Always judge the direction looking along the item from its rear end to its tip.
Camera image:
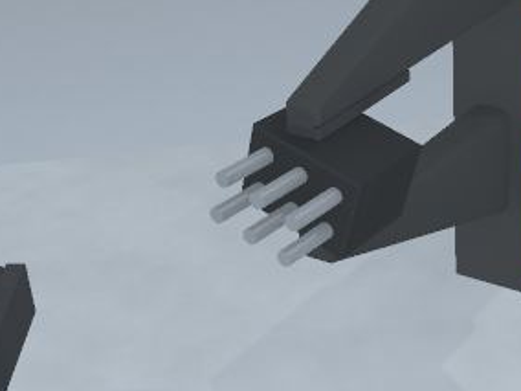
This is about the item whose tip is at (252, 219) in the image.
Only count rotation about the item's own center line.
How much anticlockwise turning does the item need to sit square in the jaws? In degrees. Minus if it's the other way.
-17

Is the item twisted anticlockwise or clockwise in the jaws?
Anticlockwise
